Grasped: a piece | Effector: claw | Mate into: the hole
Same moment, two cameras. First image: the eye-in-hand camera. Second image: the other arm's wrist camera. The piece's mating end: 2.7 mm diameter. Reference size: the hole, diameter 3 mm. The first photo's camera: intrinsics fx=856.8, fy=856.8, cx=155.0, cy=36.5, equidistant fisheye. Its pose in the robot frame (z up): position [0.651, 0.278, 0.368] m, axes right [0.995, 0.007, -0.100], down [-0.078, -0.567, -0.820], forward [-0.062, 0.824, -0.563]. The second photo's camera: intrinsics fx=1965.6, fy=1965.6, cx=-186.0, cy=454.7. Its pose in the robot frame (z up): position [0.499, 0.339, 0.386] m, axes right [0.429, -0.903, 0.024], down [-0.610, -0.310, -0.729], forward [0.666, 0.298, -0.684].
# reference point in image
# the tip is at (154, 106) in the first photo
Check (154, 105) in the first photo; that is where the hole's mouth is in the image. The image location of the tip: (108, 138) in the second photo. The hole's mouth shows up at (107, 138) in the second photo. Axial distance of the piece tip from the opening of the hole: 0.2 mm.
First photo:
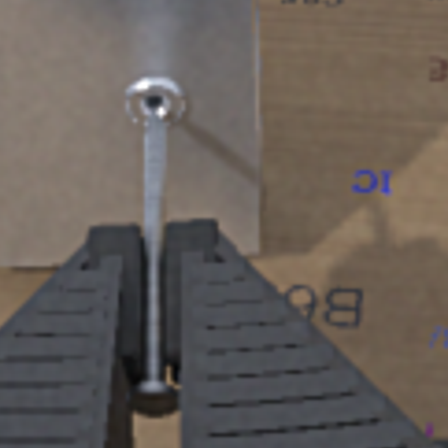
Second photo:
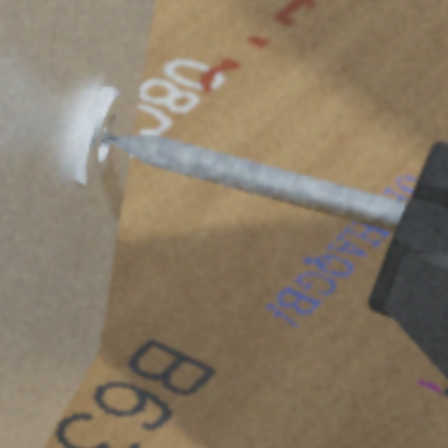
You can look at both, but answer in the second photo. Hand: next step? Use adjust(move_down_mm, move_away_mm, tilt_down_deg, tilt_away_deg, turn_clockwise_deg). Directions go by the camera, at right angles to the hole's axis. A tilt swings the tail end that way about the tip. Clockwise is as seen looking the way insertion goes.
adjust(0.1, 0.1, 0, 0, 0)
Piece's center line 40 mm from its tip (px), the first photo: (154, 329)
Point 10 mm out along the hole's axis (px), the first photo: (154, 151)
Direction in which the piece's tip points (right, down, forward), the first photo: [0.00, -0.57, 0.82]
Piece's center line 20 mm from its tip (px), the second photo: (332, 199)
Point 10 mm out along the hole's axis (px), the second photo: (216, 168)
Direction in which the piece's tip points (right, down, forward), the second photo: [-0.91, -0.31, 0.29]
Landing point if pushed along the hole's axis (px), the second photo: (107, 137)
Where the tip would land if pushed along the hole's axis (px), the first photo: (154, 105)
